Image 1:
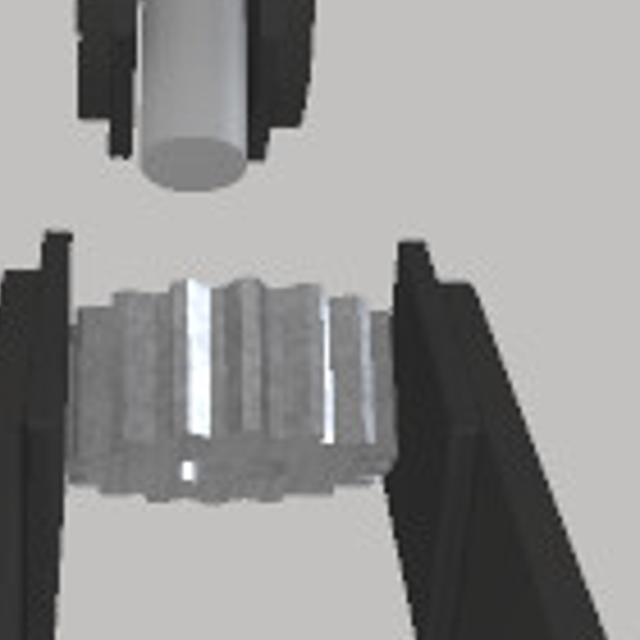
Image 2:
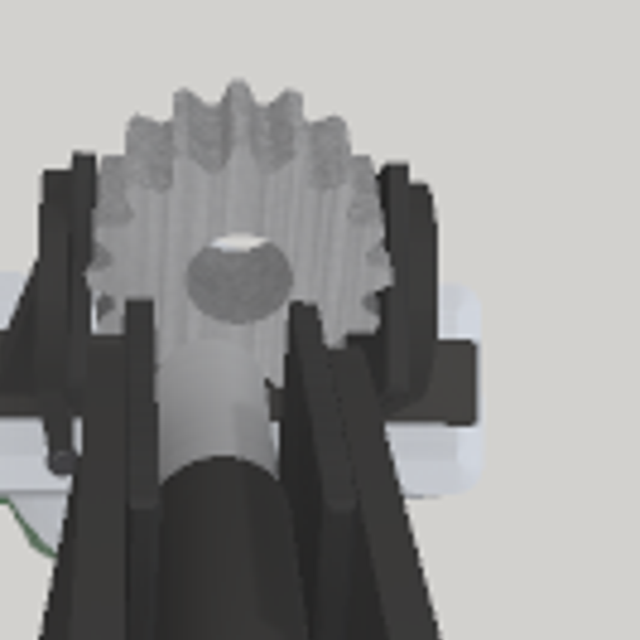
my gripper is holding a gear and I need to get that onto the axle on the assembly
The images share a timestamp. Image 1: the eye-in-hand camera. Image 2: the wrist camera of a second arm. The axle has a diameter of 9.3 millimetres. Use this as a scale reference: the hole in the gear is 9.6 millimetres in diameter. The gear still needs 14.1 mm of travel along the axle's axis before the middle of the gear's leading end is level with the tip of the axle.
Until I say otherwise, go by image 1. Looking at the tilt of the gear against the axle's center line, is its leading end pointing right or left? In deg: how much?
Left, 1 deg
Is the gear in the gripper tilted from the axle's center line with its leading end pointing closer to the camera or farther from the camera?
Closer
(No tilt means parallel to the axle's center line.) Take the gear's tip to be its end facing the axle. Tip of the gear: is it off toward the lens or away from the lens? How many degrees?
Toward the lens, 9°
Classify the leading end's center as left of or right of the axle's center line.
Right
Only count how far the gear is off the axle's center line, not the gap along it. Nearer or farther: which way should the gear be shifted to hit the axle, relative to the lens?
Nearer
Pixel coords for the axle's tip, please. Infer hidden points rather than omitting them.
[193, 165]
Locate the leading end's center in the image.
[228, 330]
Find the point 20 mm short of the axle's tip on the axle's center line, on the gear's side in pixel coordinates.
[192, 378]
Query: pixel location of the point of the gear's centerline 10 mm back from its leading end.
[230, 448]
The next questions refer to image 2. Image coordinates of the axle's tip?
[209, 388]
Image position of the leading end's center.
[239, 280]
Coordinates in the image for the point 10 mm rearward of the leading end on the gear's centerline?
[236, 218]
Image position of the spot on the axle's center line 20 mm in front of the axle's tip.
[200, 281]
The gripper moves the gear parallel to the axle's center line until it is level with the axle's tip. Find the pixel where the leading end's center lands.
[249, 356]
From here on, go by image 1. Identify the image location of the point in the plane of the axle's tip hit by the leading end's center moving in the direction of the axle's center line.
[227, 184]
